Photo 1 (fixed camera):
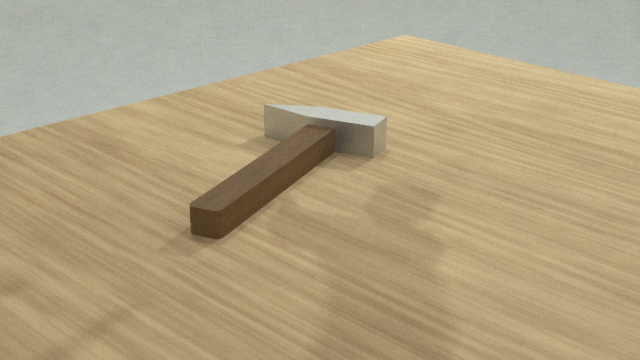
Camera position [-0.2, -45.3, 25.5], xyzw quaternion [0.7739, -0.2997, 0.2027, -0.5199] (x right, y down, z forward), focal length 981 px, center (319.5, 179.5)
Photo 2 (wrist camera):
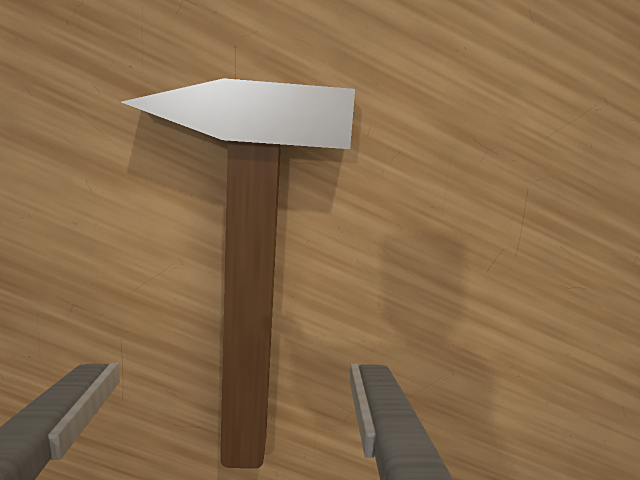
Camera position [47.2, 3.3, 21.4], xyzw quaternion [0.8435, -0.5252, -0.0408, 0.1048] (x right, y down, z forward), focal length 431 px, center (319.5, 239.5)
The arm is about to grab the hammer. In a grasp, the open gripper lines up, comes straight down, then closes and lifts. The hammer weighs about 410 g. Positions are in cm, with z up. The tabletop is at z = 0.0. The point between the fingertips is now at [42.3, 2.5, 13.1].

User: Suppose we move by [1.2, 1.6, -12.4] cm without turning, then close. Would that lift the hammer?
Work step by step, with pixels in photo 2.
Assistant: Open fingertips: [204, 204] and [304, 206]
Their height above the table: 0.7 cm
Way in: clear.
The fingers overlap it by 1.1 cm from their tips.
Width at the pads: 2.2 cm
Once gripped, the pads press on it head-on.
Weight: about 410 g
Center of mass: [261, 136], 3.2 cm horizontally from the middle of where it's gripped
The pads can hold that.
Answer: Yes.

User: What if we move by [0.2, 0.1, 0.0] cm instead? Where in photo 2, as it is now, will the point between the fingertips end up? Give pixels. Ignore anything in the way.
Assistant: [232, 363]

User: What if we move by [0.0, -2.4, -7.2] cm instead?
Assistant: [321, 298]
